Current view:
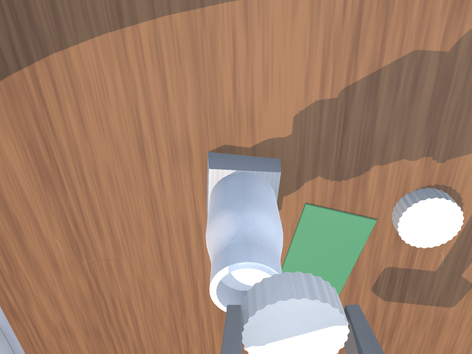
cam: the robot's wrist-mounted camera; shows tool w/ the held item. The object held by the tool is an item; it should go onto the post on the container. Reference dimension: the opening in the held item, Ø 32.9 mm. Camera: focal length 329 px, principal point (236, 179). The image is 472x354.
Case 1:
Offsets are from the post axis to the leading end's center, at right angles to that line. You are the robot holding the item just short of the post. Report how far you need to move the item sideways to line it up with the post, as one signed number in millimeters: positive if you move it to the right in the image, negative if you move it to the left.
-16.1 mm

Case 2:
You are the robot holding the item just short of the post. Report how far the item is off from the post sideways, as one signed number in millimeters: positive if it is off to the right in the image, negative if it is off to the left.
+16.1 mm
